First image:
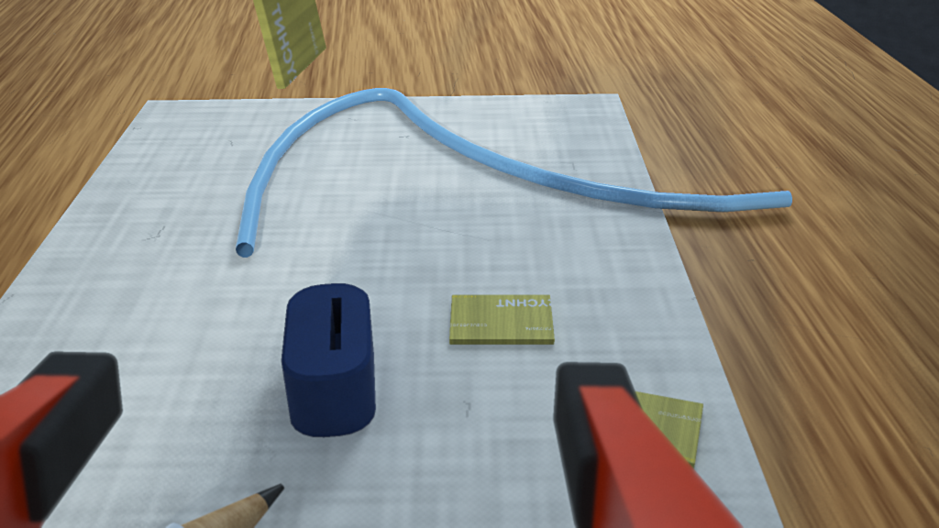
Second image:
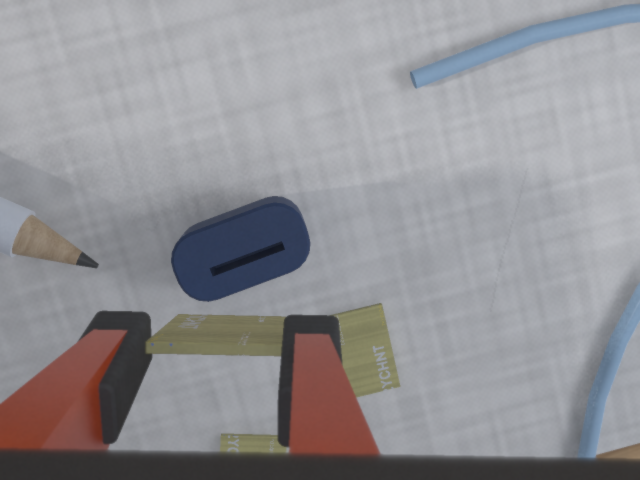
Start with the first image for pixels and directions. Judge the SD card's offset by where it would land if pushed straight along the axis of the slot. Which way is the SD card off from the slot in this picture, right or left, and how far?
Left, 1.2 mm
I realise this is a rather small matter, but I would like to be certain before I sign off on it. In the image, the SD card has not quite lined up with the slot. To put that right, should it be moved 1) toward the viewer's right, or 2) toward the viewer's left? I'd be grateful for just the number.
1
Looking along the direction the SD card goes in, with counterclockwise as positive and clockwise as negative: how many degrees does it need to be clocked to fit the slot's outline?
22°
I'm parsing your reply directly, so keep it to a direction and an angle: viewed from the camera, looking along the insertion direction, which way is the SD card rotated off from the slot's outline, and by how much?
clockwise 22°
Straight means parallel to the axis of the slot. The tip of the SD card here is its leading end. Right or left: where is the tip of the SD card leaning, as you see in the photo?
right
